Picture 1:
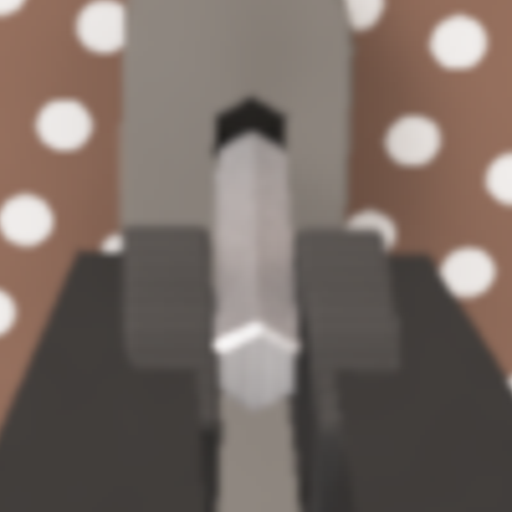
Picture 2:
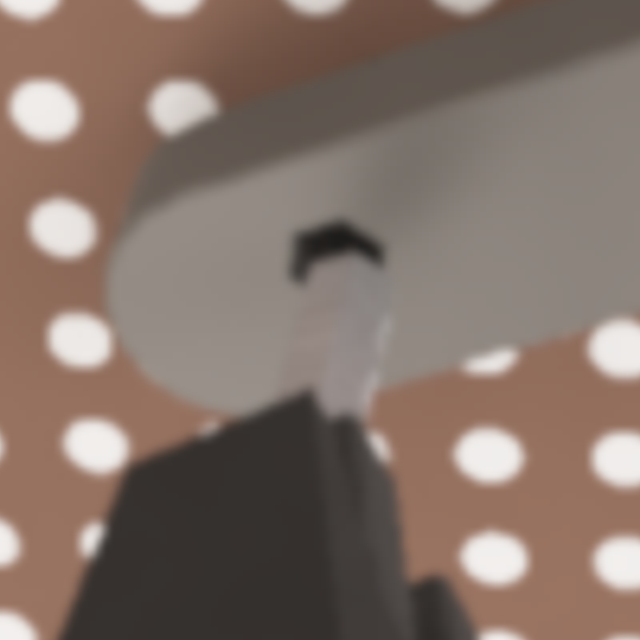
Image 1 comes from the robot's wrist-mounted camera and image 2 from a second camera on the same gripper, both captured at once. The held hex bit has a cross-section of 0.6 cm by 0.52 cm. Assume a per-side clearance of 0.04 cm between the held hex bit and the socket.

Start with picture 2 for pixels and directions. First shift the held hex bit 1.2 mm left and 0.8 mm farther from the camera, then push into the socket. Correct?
Not yet. Tilt the held hex bit's tail end 4 deg closer to the camera, pivoting on its tip. Then make that move, and slide it straight in.
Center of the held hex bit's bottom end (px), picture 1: (251, 167)
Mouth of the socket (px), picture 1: (250, 135)
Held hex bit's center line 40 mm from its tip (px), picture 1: (256, 360)
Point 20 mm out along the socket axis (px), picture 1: (265, 230)
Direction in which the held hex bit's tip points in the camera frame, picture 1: [0.06, -0.32, 0.95]
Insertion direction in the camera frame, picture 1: [0.01, -0.37, 0.93]
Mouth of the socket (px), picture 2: (336, 262)
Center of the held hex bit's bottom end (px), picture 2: (351, 285)
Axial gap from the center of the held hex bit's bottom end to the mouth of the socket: 3.2 mm
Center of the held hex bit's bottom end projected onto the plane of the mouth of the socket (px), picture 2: (358, 256)
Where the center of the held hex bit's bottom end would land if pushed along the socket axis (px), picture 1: (249, 153)
